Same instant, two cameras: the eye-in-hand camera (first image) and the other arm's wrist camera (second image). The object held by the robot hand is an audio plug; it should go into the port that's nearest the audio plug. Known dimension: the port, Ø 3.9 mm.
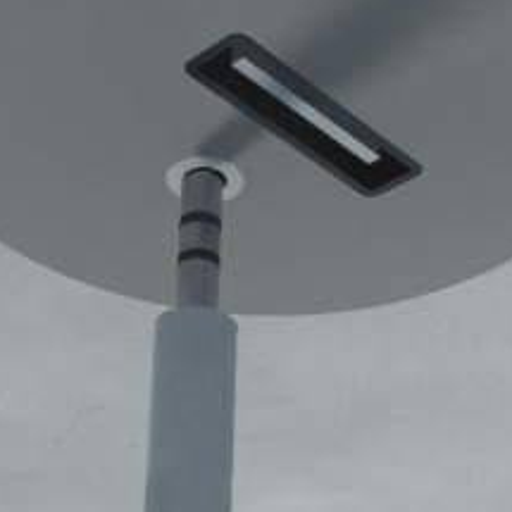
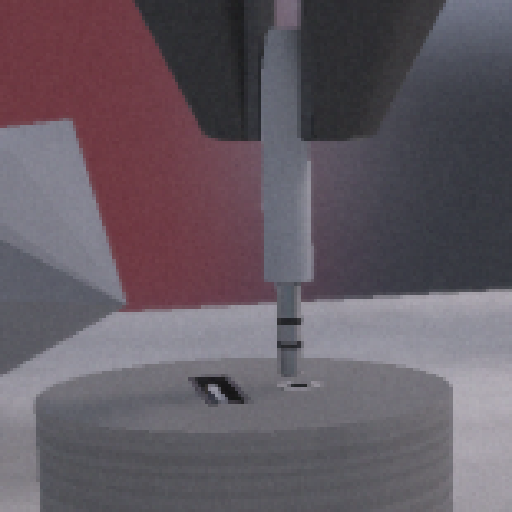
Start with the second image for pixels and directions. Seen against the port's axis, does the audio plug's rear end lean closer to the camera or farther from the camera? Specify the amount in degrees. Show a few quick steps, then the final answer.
If it were straight, the audio plug would be seen about 80° from end-on
It's seen about 80° from end-on
Its rear end leans 80 - 80 = 0°
So: 0°
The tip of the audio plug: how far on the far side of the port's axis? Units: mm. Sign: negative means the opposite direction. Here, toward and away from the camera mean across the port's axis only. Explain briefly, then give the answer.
The second image: tip at (290, 376), port at (299, 384)
The first image: tip at (202, 180), port at (205, 180)
Let g be the gap along the axis, d the offset away from the second image's camera, and s the offset to the right in the second image
s ≈ -1.3 mm
In the second image it looks 1.3 mm out along the axis: 0.98 g + 0.18 d = 1.3
In the first image it looks -0.2 mm across the axis (right is positive): 0.6 d - 0.8 s = -0.2
Solving: g = 1.7 mm, d = -2.1 mm
So: -2.1
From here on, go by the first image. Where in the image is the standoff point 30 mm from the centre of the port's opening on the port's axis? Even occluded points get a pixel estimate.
(191, 501)
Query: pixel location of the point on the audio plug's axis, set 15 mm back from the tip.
(195, 338)
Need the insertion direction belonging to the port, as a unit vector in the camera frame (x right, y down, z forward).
[0.02, -0.94, 0.34]
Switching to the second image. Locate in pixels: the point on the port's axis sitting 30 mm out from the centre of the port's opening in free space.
(294, 180)
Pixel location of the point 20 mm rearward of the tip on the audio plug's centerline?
(287, 239)
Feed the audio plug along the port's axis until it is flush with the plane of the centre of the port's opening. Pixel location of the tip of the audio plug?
(290, 387)
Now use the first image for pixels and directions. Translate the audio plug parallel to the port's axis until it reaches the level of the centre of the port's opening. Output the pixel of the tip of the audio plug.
(203, 162)
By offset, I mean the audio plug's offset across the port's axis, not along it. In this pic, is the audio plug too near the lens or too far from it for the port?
Too near
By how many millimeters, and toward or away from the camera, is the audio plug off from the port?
2.4 mm toward the camera.
